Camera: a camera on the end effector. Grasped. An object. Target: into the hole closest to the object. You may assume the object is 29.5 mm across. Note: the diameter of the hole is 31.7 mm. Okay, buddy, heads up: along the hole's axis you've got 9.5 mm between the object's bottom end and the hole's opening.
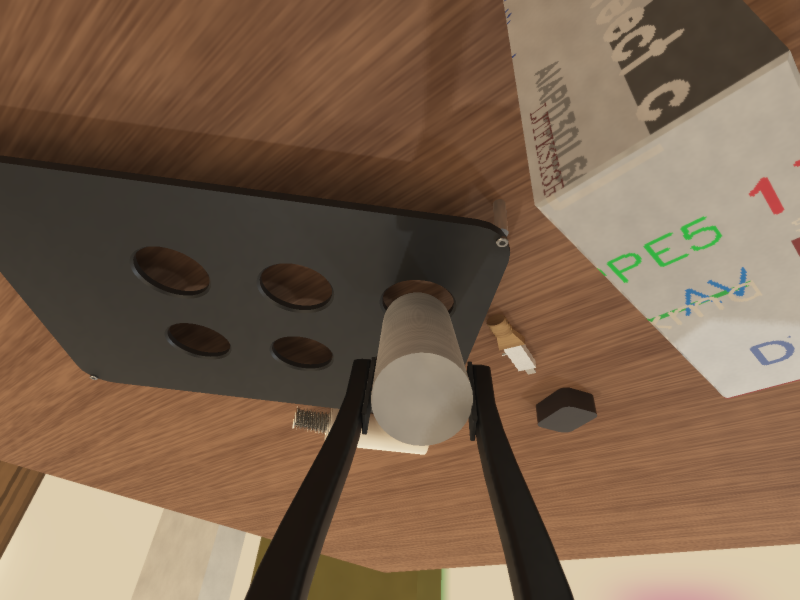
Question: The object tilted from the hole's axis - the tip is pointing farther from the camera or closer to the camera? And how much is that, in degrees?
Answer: 37 degrees farther
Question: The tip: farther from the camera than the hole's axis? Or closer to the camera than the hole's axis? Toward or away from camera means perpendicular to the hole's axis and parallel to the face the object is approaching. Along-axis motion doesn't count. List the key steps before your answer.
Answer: Tip at (416, 325), hole at (417, 305)
Gap along the axis ≈ 9.5 mm
Pushed straight in, it lands at (418, 308)
Its miss has a component of 2.9 px farther from the camera
Scale that way ≈ 1.39 px/mm
Offset = 2.9 / 1.39 = 2.1 mm
=> farther
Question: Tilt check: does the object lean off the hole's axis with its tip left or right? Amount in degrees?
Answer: 2 degrees left
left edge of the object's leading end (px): (382, 323)
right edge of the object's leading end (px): (450, 327)
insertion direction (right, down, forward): [0.07, -0.78, 0.62]
